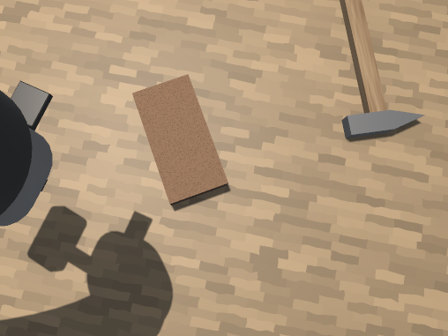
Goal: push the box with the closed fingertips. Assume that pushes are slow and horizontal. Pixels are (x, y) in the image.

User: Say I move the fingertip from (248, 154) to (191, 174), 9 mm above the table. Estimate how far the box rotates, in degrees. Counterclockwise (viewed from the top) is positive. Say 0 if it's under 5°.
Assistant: -27
